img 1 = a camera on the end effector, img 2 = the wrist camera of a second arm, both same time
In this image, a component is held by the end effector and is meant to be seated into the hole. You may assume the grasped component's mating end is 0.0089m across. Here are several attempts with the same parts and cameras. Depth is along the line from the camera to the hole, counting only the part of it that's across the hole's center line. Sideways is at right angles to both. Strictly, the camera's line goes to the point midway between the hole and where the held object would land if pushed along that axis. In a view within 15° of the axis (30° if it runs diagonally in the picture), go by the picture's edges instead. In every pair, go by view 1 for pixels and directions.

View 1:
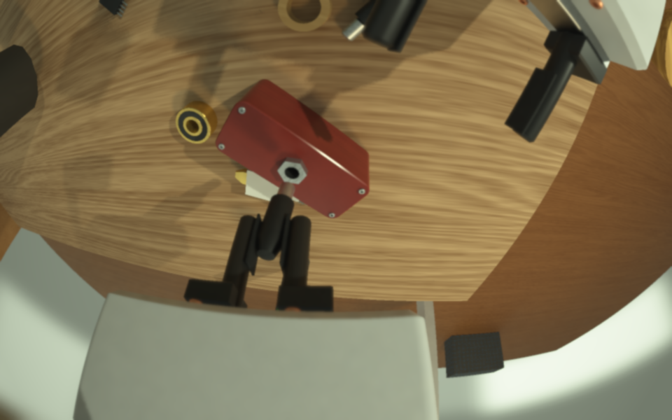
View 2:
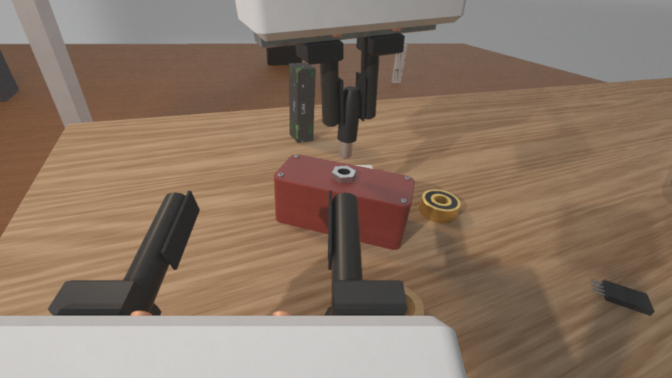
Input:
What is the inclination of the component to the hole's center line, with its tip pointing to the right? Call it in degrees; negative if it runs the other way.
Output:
0
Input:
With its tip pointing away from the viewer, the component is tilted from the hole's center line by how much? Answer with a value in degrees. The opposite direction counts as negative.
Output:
0
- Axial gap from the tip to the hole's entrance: 1.19 cm

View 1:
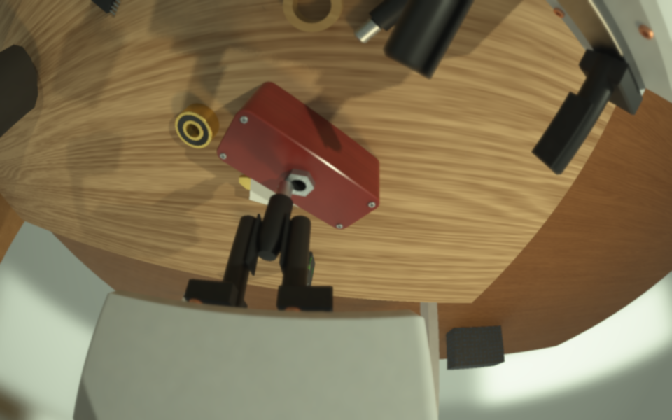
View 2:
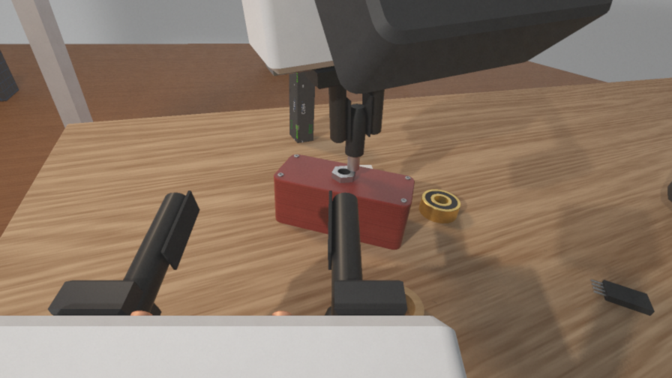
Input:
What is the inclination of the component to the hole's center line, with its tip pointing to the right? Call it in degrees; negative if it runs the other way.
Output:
-2
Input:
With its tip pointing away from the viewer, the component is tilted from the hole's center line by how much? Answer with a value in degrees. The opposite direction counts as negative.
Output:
2
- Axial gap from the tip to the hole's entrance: 0.09 cm
